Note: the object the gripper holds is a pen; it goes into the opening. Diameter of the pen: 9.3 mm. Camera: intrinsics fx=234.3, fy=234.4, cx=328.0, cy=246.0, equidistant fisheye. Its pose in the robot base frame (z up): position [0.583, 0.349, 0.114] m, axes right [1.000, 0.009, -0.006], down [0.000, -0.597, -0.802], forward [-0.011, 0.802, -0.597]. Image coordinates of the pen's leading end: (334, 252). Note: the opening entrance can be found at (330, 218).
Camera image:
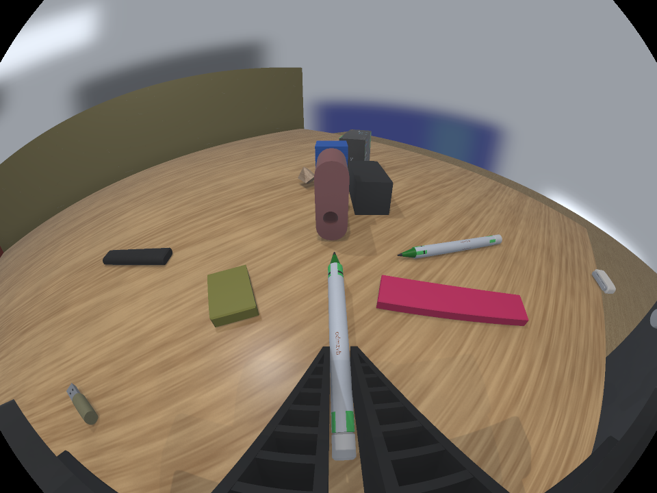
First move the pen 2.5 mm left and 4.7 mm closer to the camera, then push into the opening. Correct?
No. Swing the pen's rear end 4° closer to the camera, pivoting on its leading end. Then make that move, and slide it straight in.
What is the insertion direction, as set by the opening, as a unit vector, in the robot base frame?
[0.00, 1.00, 0.00]
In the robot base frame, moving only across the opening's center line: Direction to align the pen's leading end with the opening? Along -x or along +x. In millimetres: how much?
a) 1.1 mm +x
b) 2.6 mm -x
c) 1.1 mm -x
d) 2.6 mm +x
b
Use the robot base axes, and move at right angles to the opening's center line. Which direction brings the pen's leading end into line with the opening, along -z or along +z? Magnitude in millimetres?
+z, 4.7 mm
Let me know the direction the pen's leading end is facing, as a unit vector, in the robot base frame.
[-0.03, 1.00, 0.06]
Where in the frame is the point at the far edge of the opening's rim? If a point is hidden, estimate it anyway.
(330, 224)
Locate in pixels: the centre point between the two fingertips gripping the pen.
(339, 360)
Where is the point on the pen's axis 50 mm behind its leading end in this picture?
(337, 316)
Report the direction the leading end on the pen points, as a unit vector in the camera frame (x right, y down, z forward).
[-0.02, -0.65, 0.76]
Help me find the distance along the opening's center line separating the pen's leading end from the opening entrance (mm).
37.1 mm
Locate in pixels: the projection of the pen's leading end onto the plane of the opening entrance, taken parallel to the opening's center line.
(333, 223)
